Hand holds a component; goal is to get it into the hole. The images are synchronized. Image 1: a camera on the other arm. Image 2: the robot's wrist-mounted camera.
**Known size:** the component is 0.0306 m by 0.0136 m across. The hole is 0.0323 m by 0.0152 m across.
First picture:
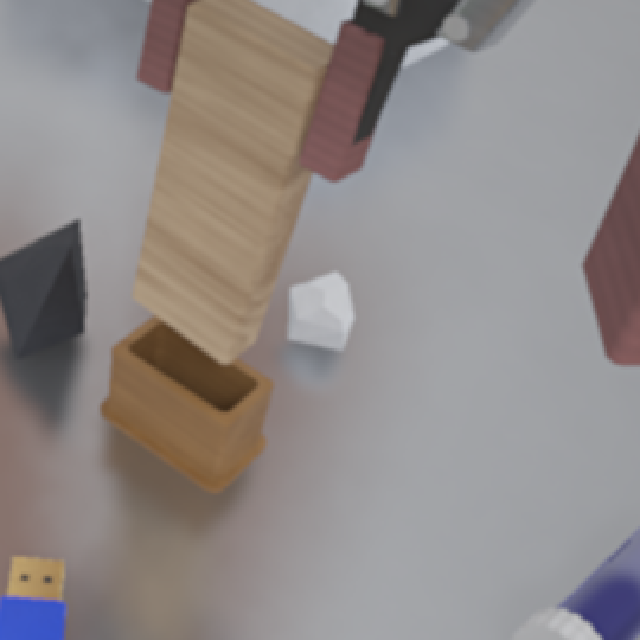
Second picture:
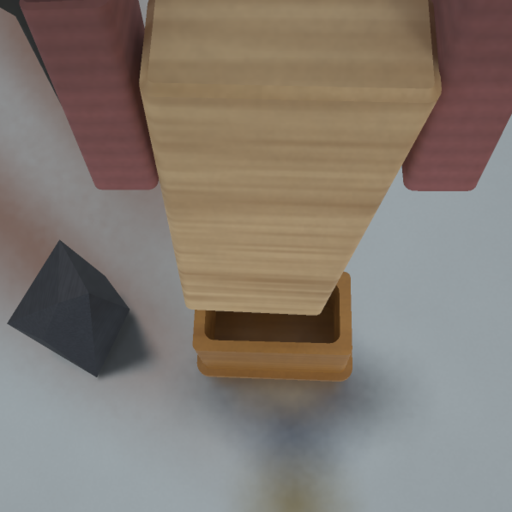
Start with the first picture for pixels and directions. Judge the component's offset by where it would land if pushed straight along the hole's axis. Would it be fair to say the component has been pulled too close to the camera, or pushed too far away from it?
pushed
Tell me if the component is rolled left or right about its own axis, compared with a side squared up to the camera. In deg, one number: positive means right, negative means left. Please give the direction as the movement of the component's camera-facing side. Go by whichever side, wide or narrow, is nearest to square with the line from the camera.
-28
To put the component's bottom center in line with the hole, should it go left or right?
Right
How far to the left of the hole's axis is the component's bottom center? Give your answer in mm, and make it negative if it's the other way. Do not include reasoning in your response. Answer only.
2
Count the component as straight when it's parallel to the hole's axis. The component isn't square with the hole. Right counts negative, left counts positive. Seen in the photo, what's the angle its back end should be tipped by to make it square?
5°
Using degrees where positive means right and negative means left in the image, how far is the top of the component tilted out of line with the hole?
5°
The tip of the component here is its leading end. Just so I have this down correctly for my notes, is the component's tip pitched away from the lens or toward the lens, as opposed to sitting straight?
Away
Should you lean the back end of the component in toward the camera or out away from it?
away
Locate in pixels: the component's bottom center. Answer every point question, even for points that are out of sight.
(193, 319)
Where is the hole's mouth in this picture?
(192, 365)
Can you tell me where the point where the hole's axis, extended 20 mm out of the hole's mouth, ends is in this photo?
(202, 306)
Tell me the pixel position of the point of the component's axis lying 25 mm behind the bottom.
(213, 245)
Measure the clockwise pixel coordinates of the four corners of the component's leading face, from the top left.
(134, 298), (163, 277), (252, 340), (224, 364)
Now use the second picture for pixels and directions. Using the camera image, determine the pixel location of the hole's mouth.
(271, 310)
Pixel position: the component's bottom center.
(253, 284)
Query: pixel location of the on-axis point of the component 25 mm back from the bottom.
(259, 244)
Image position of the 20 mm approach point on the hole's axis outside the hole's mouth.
(268, 284)
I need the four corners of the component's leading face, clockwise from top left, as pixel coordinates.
(192, 258), (317, 263), (317, 312), (189, 306)
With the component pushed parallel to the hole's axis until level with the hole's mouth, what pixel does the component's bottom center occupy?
(256, 299)
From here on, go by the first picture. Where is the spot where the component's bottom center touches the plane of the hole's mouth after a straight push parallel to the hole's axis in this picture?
(188, 352)
